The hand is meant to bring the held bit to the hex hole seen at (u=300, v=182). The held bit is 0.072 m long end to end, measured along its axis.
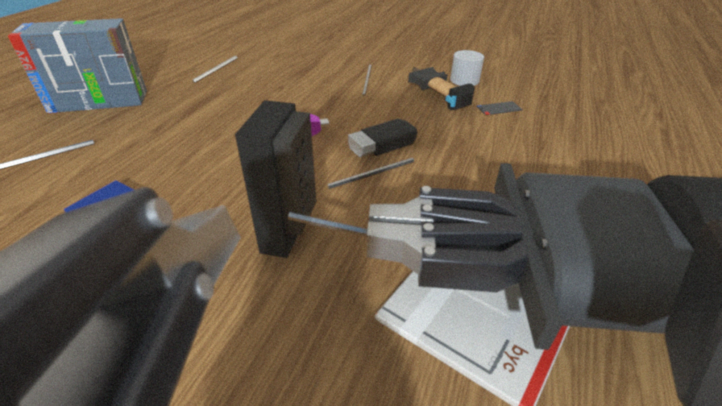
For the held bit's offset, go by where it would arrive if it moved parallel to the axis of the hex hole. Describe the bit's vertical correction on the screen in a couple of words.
Move it up
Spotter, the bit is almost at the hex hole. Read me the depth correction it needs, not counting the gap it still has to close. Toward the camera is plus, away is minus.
-17.6 mm
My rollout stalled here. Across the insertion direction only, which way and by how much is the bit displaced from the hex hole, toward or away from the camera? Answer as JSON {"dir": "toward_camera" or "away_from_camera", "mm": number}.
{"dir": "toward_camera", "mm": 17.6}
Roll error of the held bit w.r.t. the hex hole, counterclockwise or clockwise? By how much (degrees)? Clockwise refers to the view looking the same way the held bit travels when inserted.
Unclear from this view: somewhere between 47 degrees clockwise and 10 degrees counterclockwise. I'd look again from closer, or from another side.
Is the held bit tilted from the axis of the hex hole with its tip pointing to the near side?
Yes
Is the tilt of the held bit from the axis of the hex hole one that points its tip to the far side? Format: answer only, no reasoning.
No
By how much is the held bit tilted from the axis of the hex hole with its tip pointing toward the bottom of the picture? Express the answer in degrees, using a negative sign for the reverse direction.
-4
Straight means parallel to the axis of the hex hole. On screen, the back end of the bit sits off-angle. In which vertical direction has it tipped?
Down
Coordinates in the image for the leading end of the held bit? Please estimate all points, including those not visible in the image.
[289, 215]
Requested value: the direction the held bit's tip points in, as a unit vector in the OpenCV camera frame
[-0.97, -0.22, -0.07]
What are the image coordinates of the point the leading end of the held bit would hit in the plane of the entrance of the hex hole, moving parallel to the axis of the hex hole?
[285, 214]
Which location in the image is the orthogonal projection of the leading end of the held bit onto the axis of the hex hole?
[304, 182]
